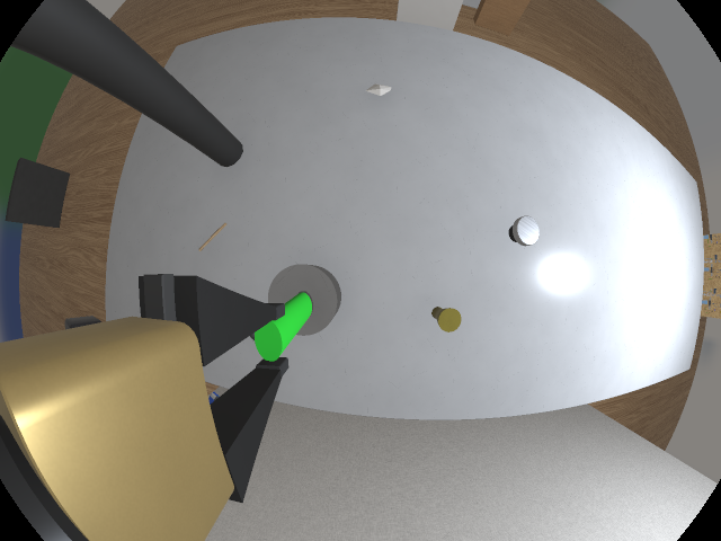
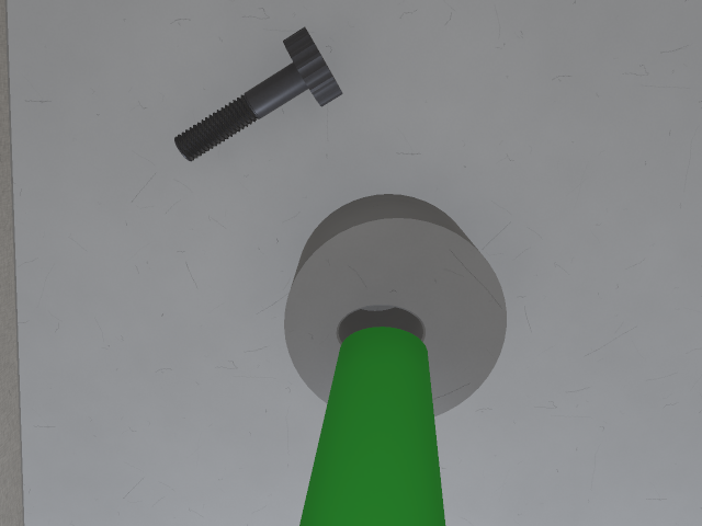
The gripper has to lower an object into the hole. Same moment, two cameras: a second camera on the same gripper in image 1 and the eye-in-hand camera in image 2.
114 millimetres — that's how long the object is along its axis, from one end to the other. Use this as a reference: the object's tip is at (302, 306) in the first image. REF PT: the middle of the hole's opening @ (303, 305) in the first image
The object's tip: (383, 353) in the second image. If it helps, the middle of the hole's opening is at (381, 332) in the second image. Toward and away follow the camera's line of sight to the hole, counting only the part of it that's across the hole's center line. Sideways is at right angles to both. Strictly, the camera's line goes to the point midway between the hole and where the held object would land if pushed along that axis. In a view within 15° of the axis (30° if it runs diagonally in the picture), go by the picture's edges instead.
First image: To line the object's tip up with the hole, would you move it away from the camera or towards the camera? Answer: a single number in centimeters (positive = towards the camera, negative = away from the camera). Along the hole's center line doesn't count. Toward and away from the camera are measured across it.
-0.2
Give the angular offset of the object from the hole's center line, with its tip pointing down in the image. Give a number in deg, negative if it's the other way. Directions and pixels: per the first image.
-5
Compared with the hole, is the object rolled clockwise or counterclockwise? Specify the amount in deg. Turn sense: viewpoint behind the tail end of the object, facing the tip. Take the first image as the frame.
0°
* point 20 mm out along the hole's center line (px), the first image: (299, 307)
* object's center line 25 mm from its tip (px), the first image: (297, 311)
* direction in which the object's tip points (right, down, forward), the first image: [0.00, -0.08, 1.00]
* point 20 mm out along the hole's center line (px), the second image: (383, 356)
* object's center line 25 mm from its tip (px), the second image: (381, 389)
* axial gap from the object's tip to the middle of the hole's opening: 1.3 cm
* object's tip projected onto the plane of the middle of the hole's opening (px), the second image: (381, 338)
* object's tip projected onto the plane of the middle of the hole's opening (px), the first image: (305, 304)
